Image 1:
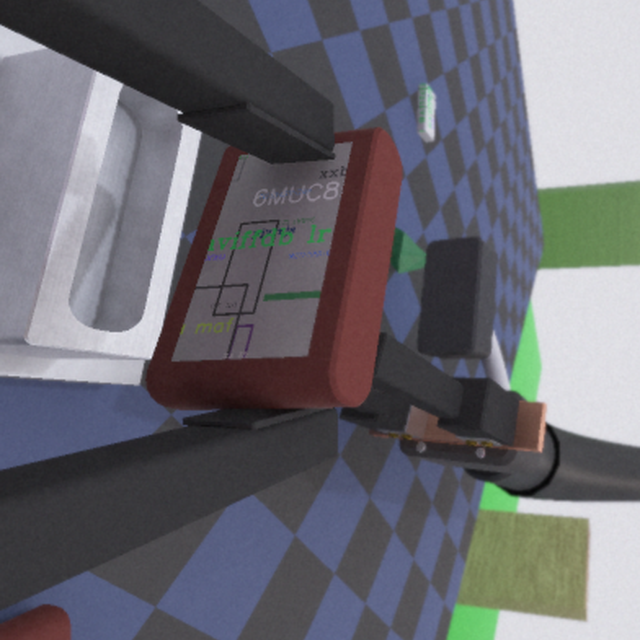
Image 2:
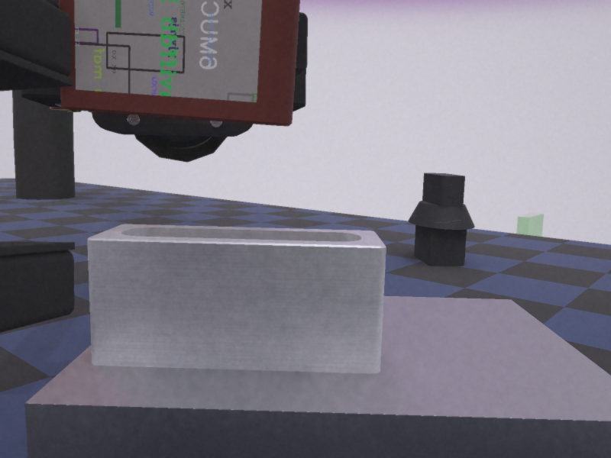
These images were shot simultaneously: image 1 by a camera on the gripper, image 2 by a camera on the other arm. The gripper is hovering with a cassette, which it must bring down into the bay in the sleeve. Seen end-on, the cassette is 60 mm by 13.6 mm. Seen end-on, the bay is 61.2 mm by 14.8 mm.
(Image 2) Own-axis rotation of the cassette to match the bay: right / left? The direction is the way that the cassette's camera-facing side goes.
Right
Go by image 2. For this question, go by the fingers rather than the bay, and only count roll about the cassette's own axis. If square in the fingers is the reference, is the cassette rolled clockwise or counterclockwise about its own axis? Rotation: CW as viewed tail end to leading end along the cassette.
Clockwise
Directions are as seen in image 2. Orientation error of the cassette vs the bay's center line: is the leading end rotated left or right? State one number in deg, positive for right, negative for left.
-2.1
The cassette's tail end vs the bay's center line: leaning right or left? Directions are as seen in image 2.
Right
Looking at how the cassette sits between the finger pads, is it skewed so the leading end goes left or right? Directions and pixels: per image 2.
Left
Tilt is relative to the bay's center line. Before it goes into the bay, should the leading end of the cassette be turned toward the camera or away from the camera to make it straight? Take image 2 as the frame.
toward
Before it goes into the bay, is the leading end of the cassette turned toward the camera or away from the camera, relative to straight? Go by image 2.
away
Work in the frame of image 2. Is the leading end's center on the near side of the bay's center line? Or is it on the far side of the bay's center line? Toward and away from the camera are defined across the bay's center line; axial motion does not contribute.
Far side
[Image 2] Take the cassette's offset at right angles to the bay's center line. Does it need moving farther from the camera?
No.
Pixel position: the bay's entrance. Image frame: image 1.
(132, 204)
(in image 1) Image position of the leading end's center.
(215, 267)
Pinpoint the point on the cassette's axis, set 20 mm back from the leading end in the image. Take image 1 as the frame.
(301, 260)
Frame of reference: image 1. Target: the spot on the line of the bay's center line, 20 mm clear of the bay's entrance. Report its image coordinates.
(201, 198)
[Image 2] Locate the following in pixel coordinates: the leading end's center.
(175, 117)
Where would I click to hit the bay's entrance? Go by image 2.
(242, 234)
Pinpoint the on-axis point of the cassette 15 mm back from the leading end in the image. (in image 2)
(176, 55)
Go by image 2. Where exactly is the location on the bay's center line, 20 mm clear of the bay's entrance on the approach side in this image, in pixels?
(243, 156)
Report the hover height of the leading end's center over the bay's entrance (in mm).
29.2 mm
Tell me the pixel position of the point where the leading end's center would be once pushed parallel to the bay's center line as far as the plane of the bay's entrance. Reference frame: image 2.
(176, 231)
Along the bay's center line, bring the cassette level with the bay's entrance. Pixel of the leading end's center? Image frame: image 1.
(108, 272)
